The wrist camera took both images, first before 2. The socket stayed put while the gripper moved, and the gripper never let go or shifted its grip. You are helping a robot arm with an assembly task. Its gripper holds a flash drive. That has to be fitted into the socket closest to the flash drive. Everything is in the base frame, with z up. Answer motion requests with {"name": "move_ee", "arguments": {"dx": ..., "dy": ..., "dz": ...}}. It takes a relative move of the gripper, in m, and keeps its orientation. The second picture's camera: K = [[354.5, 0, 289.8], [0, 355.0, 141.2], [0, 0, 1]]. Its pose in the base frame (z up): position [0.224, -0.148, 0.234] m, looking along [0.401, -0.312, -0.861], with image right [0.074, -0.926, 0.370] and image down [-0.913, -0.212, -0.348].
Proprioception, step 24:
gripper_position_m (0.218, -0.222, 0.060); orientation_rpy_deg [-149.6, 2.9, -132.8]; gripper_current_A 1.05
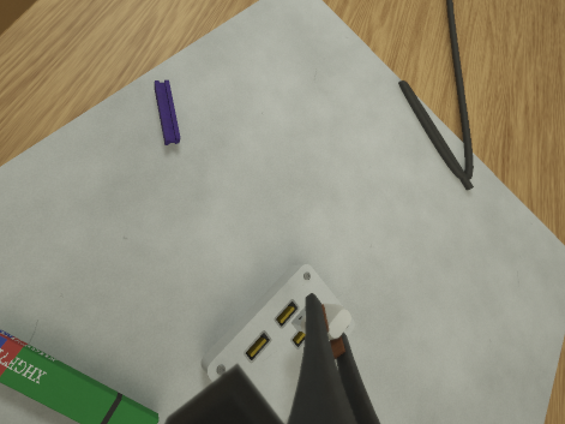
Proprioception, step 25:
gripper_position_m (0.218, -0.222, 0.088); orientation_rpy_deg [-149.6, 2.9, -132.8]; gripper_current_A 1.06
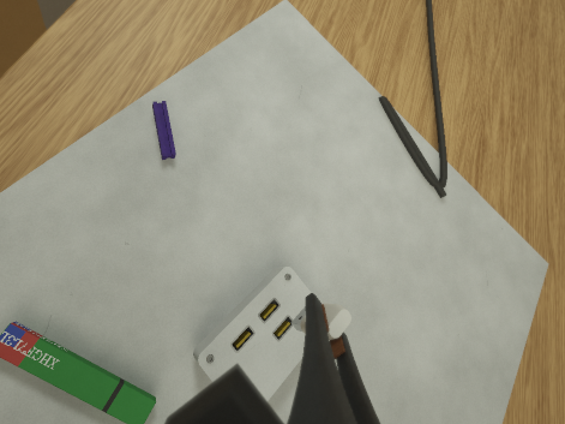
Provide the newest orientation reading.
[-149.6, 2.9, -132.8]
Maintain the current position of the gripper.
{"name": "move_ee", "arguments": {"dx": 0.000, "dy": 0.000, "dz": 0.000}}
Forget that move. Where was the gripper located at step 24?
(0.218, -0.222, 0.060)
